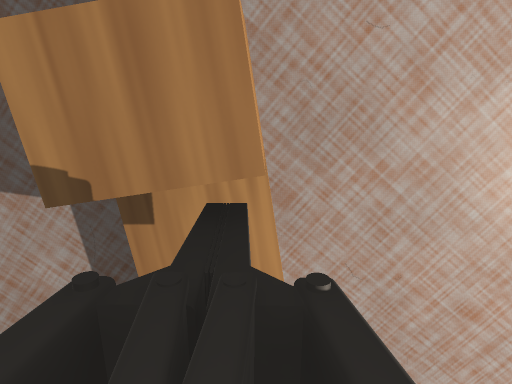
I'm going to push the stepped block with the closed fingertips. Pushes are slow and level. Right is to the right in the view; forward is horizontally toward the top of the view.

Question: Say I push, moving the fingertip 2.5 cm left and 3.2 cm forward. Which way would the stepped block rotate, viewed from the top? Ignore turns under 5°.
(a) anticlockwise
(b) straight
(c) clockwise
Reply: b

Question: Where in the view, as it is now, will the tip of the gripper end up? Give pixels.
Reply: (141, 138)
